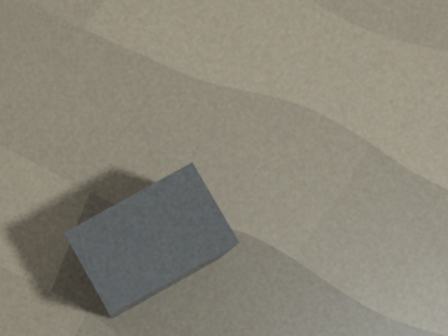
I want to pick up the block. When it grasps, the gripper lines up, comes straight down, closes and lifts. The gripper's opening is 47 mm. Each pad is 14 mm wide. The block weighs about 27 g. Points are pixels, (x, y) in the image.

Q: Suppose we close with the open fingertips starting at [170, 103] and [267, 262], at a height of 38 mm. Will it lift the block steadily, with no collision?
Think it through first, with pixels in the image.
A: Way in: clear.
Between the pads: nothing. They close 5 mm short of it.
Answer: No
